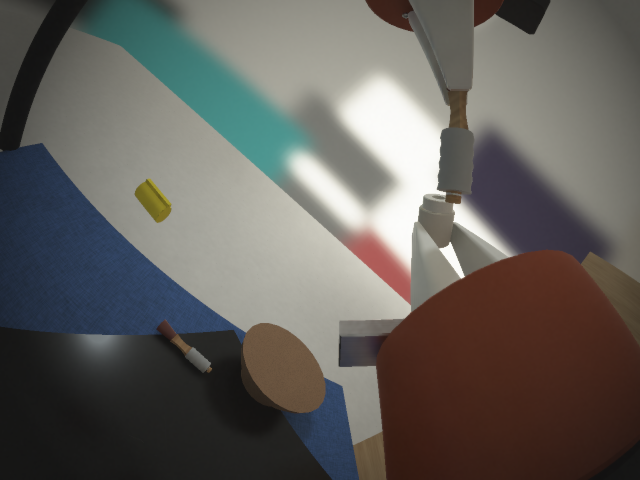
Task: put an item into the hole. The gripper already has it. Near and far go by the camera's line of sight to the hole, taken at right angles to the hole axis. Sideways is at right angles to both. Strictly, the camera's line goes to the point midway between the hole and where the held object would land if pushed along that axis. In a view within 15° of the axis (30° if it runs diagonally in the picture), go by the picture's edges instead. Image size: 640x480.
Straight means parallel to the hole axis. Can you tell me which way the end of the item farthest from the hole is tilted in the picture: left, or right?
Left
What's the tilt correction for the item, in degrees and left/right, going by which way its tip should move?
2° left
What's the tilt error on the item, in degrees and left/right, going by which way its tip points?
2° right
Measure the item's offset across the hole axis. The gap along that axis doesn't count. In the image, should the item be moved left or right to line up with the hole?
Left
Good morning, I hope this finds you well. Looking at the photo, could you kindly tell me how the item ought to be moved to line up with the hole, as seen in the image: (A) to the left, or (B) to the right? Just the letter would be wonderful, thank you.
A
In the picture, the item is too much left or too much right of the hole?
Too much right
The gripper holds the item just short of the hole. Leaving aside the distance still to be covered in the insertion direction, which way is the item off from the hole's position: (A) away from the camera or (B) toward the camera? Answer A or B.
B
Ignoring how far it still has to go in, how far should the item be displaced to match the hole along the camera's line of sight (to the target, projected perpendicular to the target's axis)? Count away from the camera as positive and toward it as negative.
+23.8 mm
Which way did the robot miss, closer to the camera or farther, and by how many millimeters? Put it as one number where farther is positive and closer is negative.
-23.8 mm
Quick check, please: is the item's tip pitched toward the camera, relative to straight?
Yes
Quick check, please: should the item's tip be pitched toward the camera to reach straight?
No
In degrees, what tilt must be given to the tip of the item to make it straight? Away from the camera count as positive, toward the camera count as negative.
+18°
